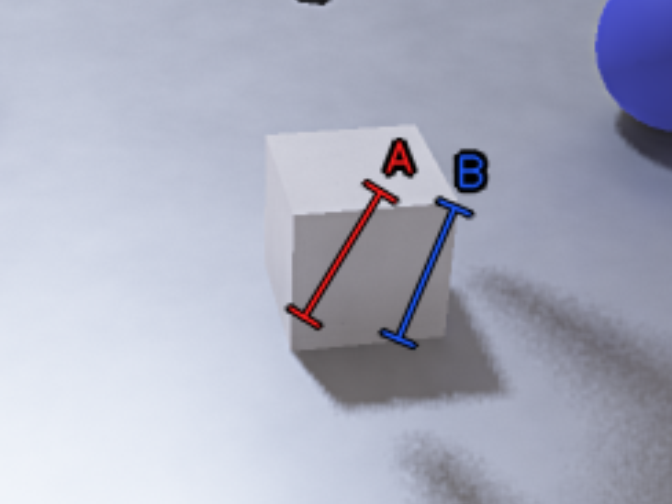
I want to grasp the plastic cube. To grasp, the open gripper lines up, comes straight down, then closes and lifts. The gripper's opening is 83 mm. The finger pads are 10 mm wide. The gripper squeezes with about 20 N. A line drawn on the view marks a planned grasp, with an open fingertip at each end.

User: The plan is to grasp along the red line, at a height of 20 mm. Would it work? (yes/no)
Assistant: yes
